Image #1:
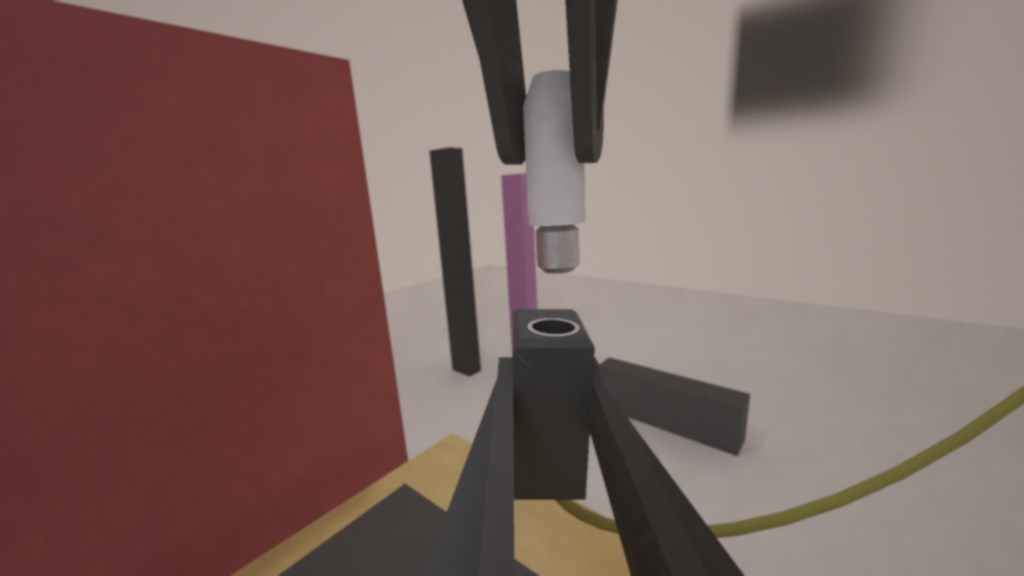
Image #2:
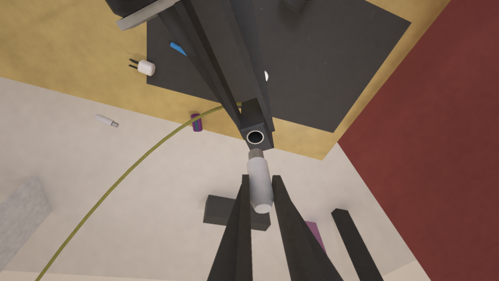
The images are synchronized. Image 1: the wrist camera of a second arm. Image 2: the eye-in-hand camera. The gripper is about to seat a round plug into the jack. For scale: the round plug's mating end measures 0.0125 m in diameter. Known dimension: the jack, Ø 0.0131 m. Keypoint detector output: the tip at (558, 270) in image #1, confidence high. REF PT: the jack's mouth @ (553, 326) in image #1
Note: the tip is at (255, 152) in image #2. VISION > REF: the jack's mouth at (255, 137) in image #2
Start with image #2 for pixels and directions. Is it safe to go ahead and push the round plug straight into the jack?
No. Tilt the round plug's tail end 4° to the left, pivoting on its tip. Shift the round plug 3.1 mm toward the viewer. Then guide it straight in.
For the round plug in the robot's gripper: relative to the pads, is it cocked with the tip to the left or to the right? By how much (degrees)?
4° left
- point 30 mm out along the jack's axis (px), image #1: (556, 226)
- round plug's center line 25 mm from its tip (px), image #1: (555, 183)
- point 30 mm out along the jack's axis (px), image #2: (256, 161)
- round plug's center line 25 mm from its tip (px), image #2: (258, 175)
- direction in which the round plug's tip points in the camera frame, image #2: [-0.06, -0.63, 0.77]
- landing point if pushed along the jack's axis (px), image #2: (255, 140)
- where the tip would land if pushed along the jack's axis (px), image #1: (556, 323)
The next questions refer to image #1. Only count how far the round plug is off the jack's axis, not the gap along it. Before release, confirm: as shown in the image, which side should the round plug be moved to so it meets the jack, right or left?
Left
